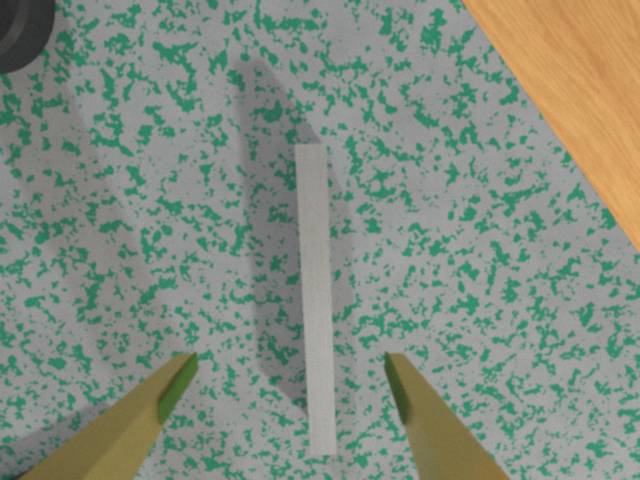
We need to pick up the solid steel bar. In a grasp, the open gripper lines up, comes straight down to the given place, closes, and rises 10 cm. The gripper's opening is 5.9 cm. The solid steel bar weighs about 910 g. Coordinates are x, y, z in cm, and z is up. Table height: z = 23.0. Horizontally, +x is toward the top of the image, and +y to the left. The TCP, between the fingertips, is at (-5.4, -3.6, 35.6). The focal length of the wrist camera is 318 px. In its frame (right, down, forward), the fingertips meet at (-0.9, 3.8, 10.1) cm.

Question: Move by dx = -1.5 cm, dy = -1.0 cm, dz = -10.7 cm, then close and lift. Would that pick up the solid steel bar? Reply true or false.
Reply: true
